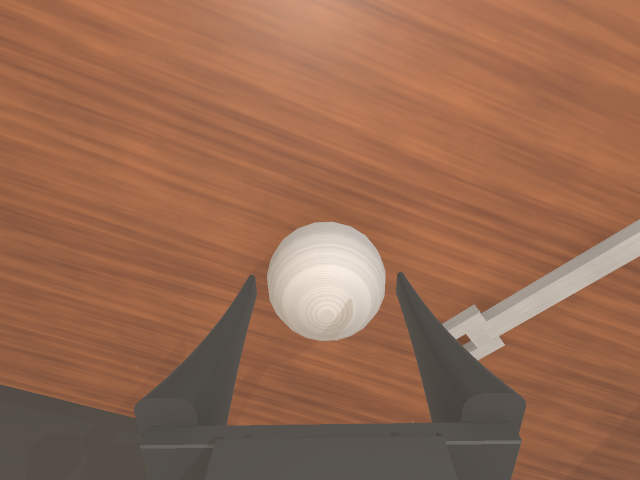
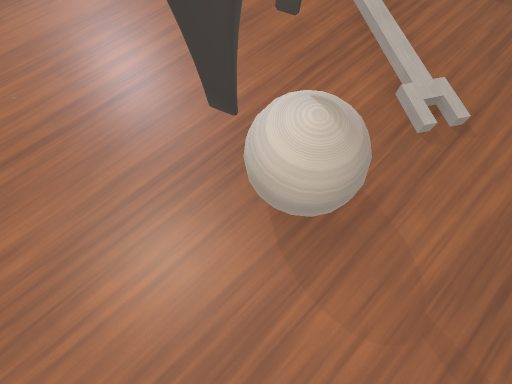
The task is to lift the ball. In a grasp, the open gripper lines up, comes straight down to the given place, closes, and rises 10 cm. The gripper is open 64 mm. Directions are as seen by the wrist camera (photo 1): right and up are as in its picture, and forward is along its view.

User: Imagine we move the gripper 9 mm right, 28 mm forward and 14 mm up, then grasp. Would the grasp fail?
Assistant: Yes

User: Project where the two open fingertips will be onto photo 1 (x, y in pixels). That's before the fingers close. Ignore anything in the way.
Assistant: (281, 251) and (401, 249)

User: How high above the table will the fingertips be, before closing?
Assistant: 64 mm

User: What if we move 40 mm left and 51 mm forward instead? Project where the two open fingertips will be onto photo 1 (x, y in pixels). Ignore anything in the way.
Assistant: (202, 275) and (311, 272)

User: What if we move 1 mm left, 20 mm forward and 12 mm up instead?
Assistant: (259, 256) and (385, 253)

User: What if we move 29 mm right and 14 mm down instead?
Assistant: (320, 316) and (461, 313)
